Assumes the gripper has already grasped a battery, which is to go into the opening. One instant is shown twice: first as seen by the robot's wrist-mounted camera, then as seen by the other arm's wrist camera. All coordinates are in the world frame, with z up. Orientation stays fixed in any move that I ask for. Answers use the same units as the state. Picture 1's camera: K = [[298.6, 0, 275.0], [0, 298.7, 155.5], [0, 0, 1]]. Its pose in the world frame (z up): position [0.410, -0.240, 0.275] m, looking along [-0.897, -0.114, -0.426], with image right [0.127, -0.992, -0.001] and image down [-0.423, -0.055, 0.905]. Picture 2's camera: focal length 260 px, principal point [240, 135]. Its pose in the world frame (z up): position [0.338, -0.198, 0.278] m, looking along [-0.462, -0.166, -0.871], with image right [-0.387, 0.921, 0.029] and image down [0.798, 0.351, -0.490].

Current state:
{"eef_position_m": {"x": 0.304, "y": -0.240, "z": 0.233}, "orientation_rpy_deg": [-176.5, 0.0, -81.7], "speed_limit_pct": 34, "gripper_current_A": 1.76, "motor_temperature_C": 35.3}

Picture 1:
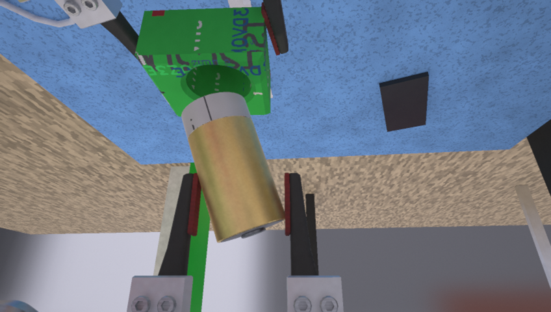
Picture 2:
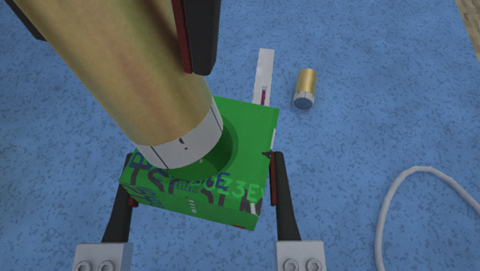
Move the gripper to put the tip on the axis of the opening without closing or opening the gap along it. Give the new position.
{"x": 0.298, "y": -0.241, "z": 0.233}
